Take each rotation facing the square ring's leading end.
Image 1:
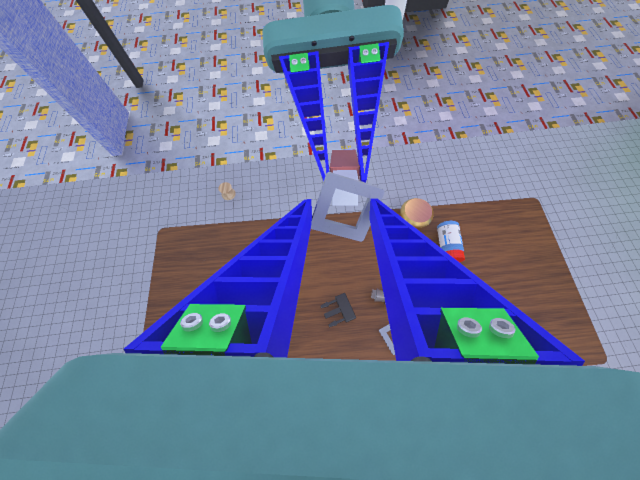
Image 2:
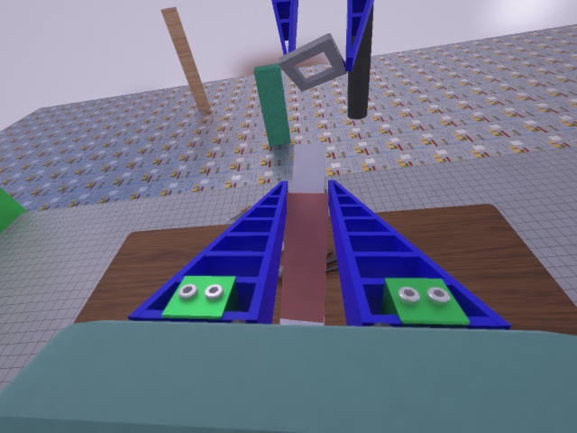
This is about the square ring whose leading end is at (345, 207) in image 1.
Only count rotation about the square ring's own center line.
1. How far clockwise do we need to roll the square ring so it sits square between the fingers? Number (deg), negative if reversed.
20
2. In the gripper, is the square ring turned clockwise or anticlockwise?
Anticlockwise
